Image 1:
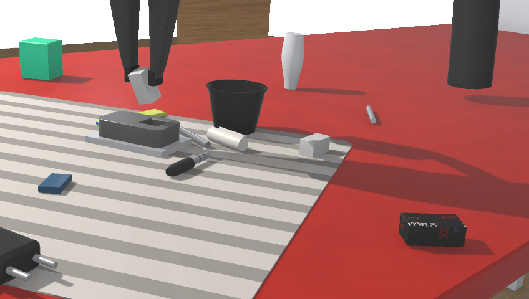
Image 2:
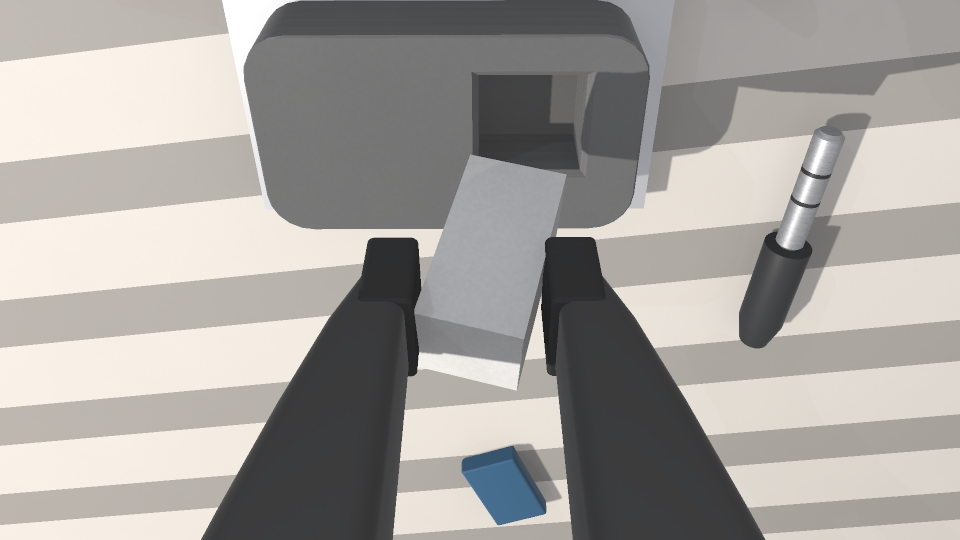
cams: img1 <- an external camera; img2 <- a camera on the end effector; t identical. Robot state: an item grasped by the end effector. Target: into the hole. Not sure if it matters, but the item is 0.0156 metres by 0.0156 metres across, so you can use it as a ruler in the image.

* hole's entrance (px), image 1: (154, 121)
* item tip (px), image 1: (150, 100)
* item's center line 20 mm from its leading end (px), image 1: (142, 81)
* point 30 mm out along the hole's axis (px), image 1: (154, 91)
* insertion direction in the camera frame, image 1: [-0.06, 0.95, 0.30]
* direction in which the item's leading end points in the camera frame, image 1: [0.28, 0.86, 0.43]
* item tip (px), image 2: (515, 196)
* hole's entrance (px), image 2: (531, 127)
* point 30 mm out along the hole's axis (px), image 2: (541, 219)
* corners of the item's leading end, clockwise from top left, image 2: (470, 154), (566, 174), (556, 234), (469, 216)
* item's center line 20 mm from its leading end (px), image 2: (485, 293)
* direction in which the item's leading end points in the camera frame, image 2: [0.25, -0.79, 0.56]
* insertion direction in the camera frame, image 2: [0.00, -0.62, 0.79]
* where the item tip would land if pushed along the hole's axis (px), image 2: (511, 135)
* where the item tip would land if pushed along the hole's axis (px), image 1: (150, 121)
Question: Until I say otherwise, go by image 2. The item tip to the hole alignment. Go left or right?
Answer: right
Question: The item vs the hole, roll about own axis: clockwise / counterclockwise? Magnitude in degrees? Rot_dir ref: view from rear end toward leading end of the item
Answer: 4° clockwise
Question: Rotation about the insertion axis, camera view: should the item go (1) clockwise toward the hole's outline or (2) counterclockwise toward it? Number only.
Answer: 2
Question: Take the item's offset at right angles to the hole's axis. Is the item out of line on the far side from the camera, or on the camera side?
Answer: On the far side from the camera, 1.3 mm.
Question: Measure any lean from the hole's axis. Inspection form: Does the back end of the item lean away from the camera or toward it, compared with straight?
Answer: The back end leans 15° away from the camera.
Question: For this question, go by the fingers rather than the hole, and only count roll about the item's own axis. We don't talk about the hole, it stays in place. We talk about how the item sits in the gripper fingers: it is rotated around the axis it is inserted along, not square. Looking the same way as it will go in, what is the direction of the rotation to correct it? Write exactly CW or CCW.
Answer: CCW
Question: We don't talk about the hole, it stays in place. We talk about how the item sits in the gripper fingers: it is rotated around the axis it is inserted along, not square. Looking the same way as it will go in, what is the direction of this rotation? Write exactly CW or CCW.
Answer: CW
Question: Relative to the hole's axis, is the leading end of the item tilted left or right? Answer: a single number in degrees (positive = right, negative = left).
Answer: 16
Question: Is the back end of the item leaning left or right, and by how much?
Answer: Left, 16°
